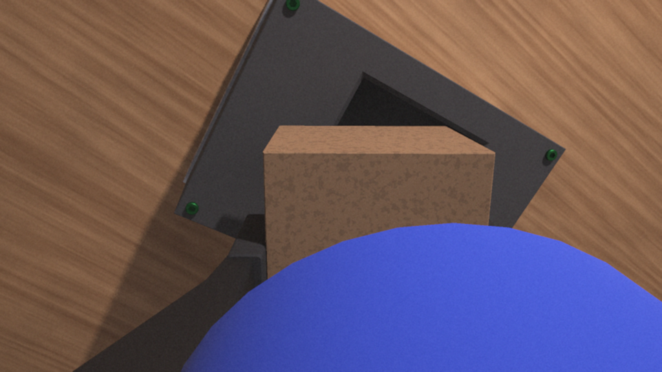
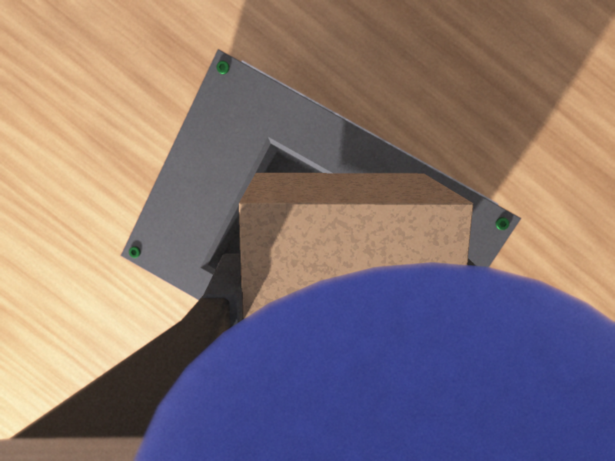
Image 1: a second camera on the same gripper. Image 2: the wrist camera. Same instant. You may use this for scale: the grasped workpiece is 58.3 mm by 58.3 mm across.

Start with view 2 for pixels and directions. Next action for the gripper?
Swing the grasped workpiece's back end 8° to the left and 5° toward the top of the picture, pivoting on its leading end. Twist it 28° clockwise, as seen from its back end. Move the grasped workpiece 17.9 mm to the left and 1.7 mm toward the bottom of the picture. Then push it straight in.
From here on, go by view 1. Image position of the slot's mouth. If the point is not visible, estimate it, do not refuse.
[389, 176]
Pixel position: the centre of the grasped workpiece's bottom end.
[361, 205]
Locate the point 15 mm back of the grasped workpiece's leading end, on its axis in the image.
[364, 218]
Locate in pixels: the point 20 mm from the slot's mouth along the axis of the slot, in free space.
[403, 192]
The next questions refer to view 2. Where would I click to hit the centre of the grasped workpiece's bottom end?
[338, 252]
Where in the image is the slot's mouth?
[298, 241]
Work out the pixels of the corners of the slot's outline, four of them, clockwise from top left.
[269, 143], [398, 215], [326, 334], [206, 266]
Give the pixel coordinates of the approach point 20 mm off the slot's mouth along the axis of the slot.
[291, 252]
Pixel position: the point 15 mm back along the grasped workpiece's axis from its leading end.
[341, 266]
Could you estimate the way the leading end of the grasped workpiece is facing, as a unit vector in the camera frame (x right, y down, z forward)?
[-0.02, -0.26, 0.97]
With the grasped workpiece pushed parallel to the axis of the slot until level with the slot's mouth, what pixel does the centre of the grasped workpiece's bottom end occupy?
[341, 238]
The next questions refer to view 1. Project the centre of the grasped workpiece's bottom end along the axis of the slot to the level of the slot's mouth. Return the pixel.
[347, 182]
